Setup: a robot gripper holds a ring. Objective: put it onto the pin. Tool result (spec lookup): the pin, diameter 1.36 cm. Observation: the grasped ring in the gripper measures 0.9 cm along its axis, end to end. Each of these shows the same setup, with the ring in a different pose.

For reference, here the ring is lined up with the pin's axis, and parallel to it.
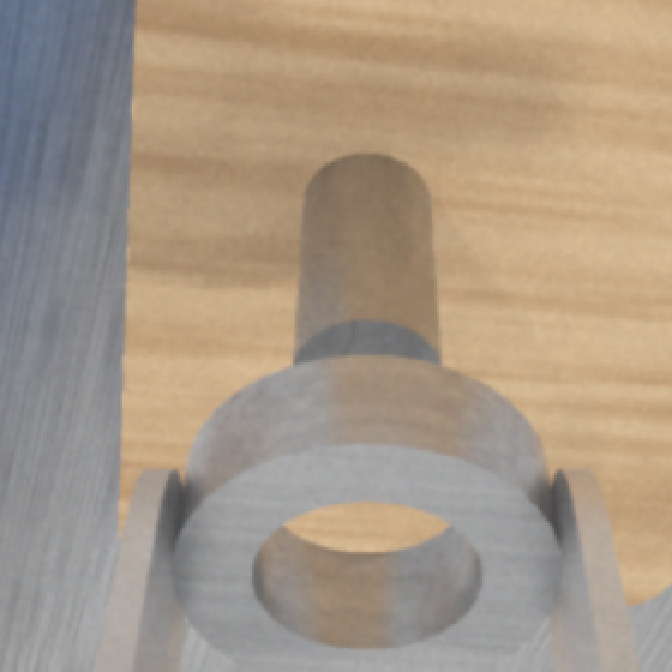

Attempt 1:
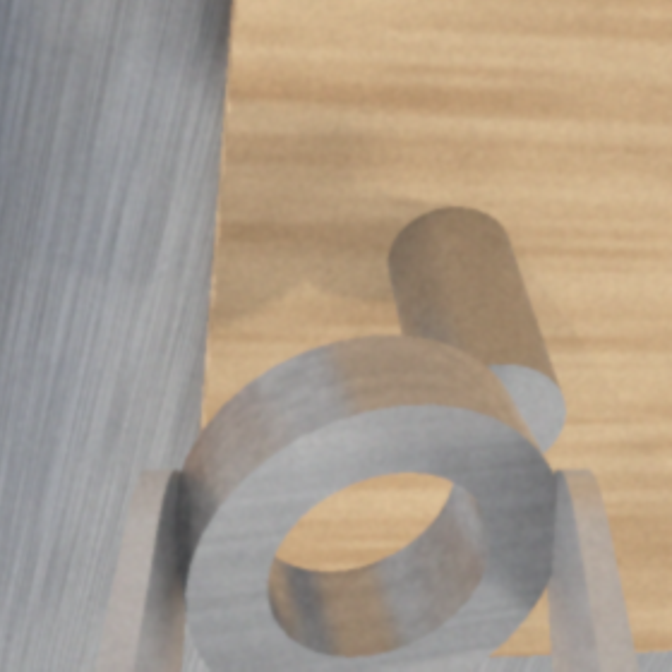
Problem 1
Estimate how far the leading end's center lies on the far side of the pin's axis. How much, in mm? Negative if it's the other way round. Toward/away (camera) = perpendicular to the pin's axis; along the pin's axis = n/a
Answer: -7
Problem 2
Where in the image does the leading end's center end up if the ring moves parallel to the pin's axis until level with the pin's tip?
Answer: [342, 396]

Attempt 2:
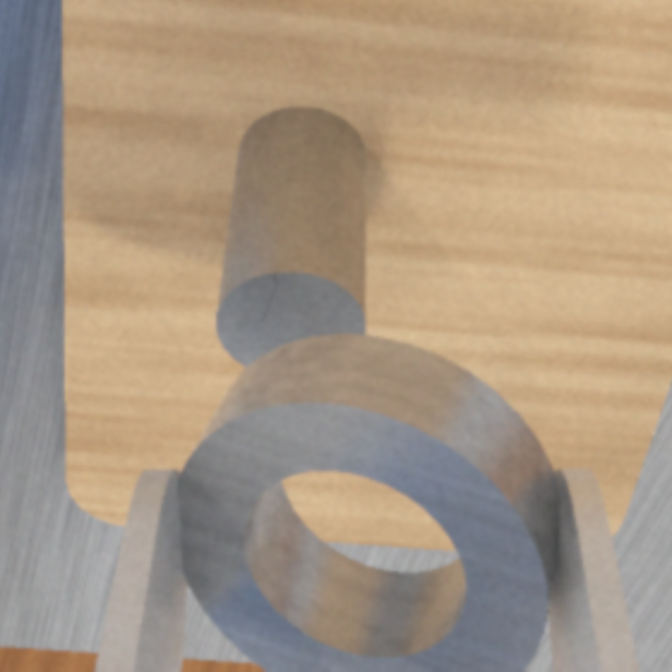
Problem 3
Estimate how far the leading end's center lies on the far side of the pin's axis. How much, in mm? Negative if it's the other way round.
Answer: 3
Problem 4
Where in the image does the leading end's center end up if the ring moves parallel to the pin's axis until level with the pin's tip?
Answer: [380, 355]

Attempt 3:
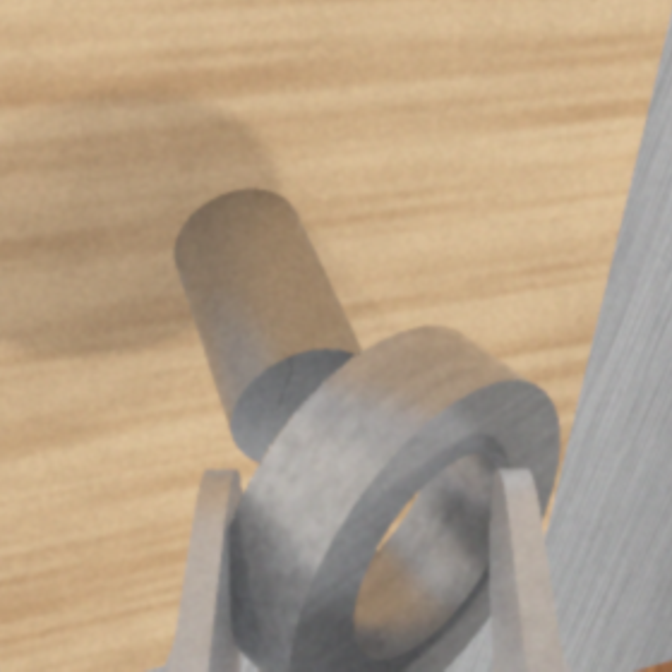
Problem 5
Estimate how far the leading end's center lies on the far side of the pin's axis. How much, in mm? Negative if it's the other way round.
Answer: 0
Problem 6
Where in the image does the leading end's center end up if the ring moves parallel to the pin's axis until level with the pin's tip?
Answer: [322, 397]

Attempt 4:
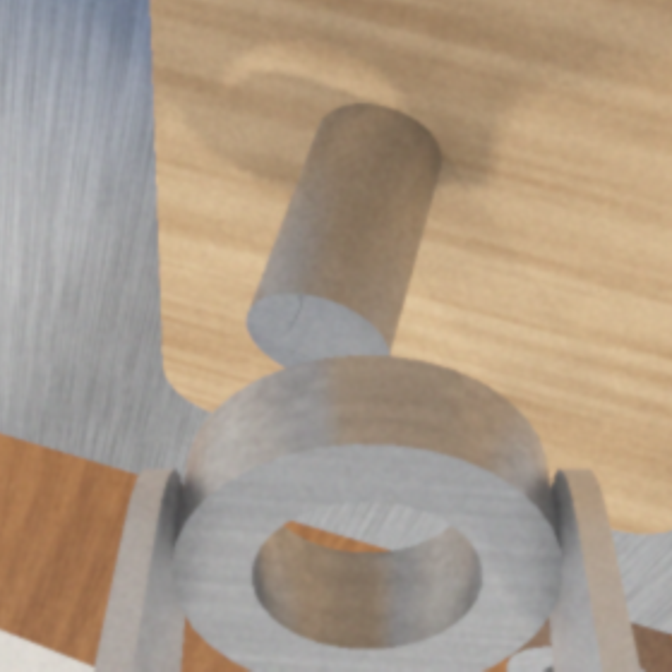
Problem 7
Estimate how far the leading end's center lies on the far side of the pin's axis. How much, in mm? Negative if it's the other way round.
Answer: -2
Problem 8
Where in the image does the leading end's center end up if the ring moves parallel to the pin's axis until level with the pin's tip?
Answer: [402, 351]

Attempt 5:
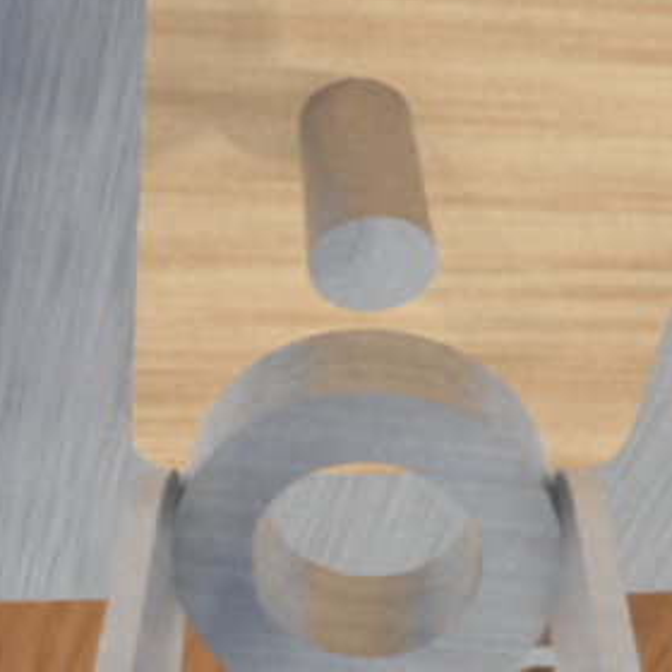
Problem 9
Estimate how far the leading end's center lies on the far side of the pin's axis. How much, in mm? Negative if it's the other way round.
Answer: -5
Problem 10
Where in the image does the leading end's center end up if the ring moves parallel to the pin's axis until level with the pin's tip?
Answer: [342, 235]

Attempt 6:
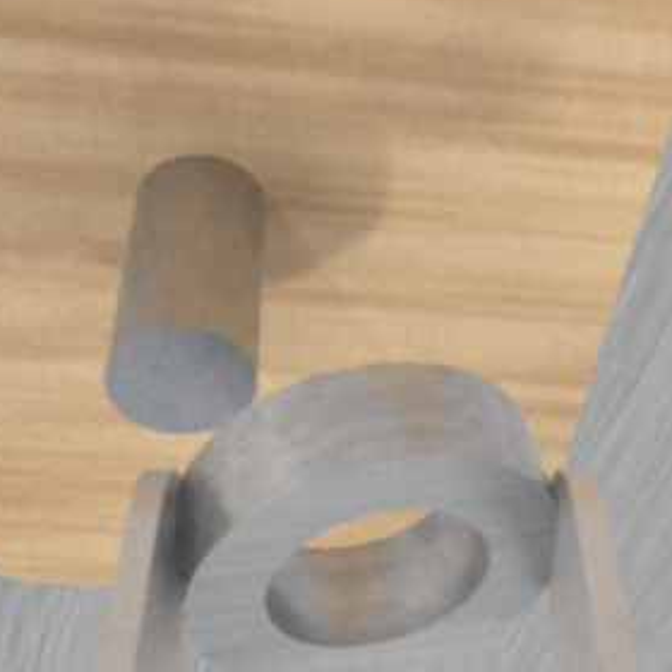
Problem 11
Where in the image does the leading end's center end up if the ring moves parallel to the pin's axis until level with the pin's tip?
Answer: [353, 381]

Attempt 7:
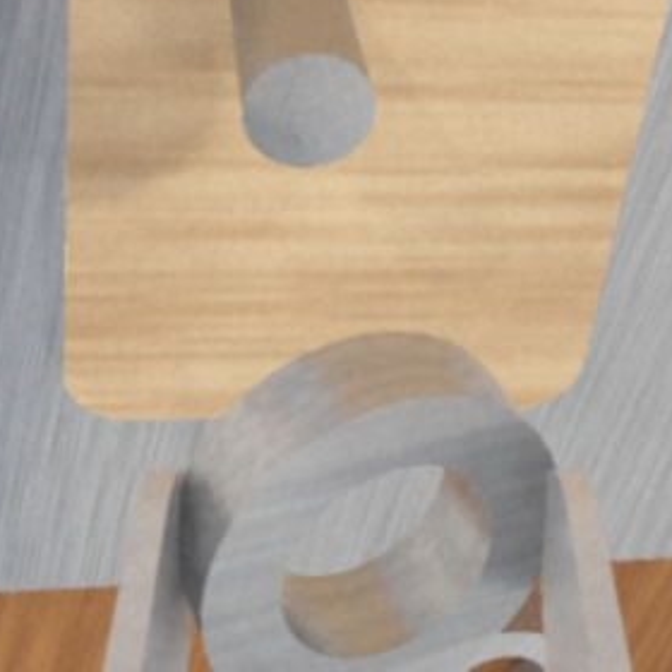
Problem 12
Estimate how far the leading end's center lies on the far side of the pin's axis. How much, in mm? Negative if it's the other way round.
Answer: 15
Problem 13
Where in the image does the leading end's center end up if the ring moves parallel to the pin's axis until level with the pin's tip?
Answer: [306, 230]
